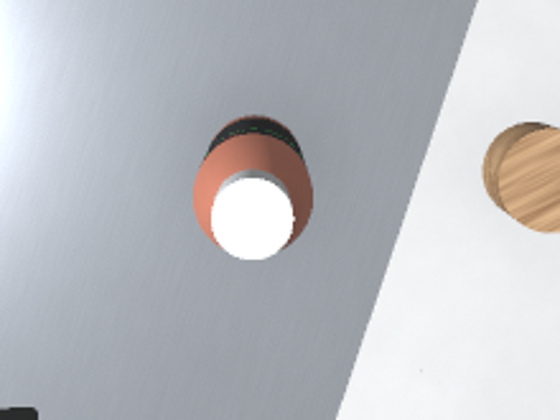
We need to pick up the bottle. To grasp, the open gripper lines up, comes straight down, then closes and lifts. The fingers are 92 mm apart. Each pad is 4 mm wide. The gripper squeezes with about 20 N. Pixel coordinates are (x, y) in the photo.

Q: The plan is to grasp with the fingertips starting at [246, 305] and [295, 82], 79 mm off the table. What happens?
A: It's held firmly, and lifts cleanly.
